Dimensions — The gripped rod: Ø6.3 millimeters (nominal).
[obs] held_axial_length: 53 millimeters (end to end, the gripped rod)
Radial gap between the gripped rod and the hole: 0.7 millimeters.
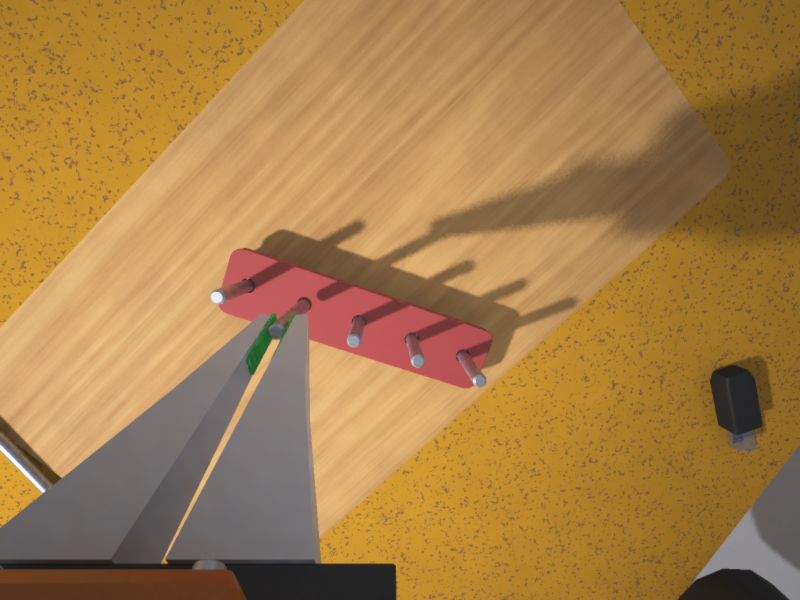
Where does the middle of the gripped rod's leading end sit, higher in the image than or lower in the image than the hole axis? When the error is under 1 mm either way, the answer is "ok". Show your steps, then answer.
Tip at x=303, y=305, hole at x=304, y=304
Gap along the axis ≈ 7.1 mm
Pushed straight in, it lands at x=306, y=303
Its miss has a component of 1.0 px up in the image
Scale that way ≈ 1.86 px/mm
Offset = 1.0 / 1.86 = 0.5 mm
Final answer: ok
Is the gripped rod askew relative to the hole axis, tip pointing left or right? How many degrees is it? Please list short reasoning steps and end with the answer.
Tip at x=303, y=305
50 mm back along its center line: x=277, y=330
If it were straight, that would be at x=274, y=331
The difference has a component of 3.3 px right
At about 2.75 px/mm, that's 3.3 / 2.75 = 1.2 mm
Its back end leans asin(1.2 / 50) = 1° that way, so its tip points left
Final answer: left, 1°
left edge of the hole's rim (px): x=296, y=304
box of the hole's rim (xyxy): [296, 296, 311, 311]
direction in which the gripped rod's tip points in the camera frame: [-0.08, -0.17, 0.98]
